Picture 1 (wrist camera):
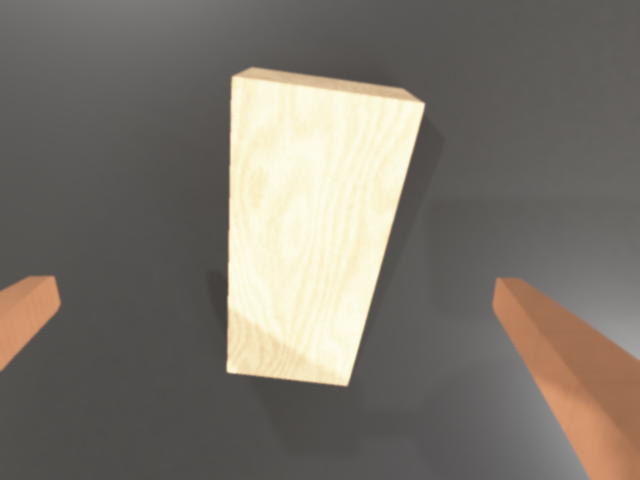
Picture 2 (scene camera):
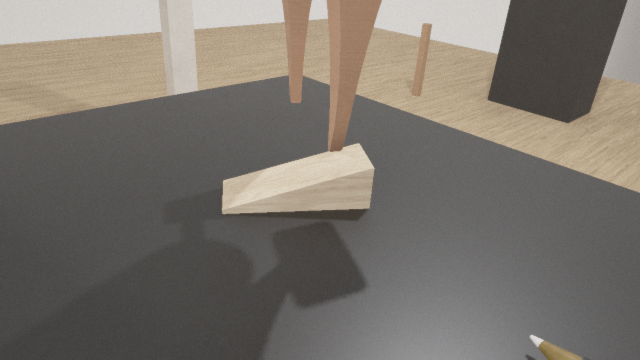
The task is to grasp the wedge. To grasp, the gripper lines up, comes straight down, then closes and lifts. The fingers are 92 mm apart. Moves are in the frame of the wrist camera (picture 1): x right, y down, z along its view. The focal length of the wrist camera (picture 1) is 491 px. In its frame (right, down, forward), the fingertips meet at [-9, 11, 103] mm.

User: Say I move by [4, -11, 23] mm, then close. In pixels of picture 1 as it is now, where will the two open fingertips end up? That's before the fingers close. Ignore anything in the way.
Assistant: [119, 236] and [478, 237]

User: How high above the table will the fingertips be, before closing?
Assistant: 28 mm

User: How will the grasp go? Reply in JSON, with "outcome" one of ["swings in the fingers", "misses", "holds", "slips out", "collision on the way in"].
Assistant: {"outcome": "misses"}
